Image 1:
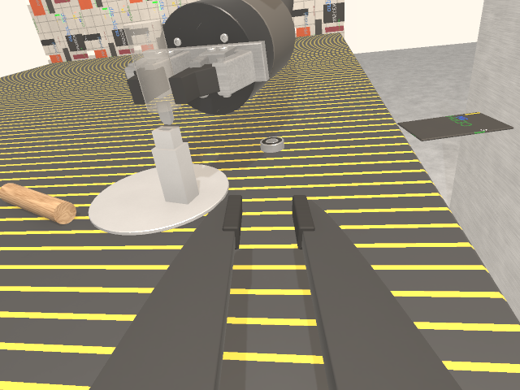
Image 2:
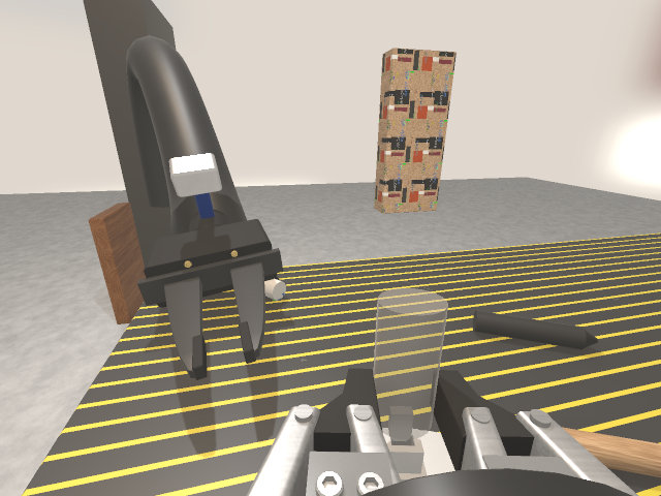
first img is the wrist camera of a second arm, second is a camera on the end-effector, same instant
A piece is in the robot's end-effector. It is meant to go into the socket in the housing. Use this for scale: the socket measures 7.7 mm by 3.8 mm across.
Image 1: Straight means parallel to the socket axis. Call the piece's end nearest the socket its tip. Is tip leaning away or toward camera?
away
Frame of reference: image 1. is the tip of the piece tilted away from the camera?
yes
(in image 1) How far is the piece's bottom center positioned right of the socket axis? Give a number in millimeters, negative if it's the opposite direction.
2.3
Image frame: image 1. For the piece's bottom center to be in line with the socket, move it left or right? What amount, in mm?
left, 2.3 mm
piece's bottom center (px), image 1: [168, 123]
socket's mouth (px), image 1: [165, 128]
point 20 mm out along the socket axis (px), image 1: [156, 93]
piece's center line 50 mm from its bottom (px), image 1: [143, 27]
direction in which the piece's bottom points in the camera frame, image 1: [0.12, 0.85, 0.51]
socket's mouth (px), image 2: [402, 439]
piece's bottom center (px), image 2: [398, 438]
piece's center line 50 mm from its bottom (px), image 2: [411, 307]
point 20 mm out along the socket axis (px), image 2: [407, 395]
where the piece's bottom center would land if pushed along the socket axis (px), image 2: [398, 443]
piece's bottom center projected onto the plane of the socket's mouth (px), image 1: [169, 128]
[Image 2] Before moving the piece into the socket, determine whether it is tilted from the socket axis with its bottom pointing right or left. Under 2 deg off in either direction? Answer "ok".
ok
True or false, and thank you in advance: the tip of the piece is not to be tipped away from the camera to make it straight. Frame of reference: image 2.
False
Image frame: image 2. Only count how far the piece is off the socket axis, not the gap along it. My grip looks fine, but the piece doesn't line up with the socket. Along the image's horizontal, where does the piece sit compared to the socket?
To the left of it.
